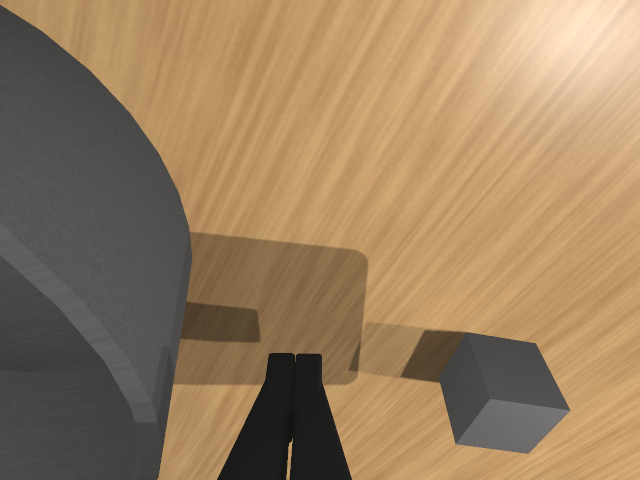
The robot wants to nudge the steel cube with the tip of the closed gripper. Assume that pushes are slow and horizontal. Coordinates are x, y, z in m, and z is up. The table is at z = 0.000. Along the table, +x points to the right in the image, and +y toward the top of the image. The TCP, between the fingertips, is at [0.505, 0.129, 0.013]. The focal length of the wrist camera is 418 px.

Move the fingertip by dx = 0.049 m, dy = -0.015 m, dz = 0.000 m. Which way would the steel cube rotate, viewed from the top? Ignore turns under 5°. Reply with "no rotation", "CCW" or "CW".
CCW

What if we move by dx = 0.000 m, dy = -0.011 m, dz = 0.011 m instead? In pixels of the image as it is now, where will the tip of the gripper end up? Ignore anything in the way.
[294, 431]
